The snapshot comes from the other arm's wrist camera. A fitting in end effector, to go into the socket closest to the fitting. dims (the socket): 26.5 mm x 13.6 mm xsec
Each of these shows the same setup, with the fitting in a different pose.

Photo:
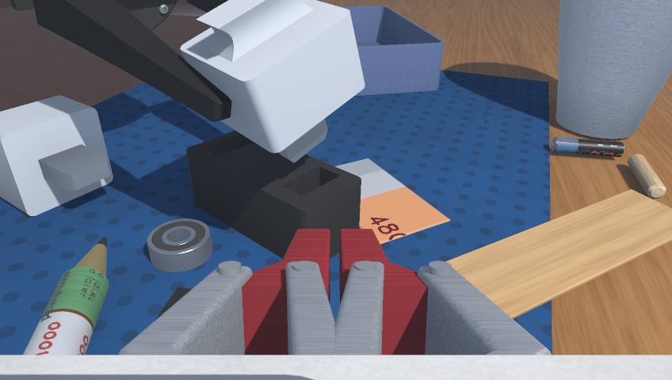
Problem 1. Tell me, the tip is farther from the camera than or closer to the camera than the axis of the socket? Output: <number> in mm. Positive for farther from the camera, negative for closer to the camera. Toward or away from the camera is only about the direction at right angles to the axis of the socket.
2.7

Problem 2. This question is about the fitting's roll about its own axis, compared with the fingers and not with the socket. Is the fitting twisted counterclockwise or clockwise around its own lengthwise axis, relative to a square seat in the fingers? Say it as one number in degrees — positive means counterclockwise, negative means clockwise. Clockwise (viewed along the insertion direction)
-7

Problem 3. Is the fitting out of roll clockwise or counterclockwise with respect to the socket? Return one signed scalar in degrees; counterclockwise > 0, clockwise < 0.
-7

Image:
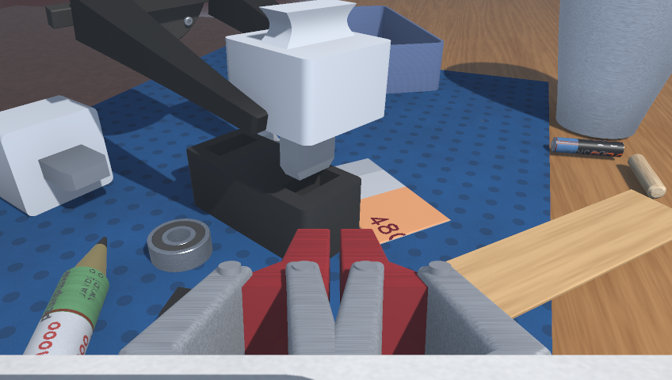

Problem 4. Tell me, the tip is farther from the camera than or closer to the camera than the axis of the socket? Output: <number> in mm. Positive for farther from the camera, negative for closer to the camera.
-2.5

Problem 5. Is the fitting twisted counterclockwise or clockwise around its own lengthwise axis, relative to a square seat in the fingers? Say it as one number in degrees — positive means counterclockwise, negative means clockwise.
0

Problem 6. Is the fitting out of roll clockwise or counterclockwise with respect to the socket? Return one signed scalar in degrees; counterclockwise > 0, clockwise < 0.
0

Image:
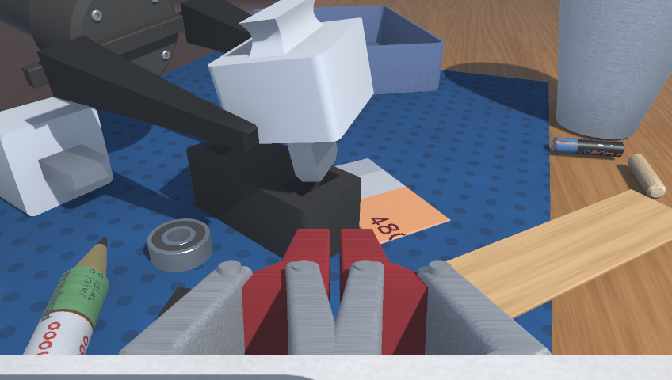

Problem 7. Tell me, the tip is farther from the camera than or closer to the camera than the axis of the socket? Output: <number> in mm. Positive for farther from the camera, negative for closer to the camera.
-5.2

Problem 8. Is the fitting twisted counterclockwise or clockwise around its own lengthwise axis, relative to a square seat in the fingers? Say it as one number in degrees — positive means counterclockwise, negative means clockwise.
16

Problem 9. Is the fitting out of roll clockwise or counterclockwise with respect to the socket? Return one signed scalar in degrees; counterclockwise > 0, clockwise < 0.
21
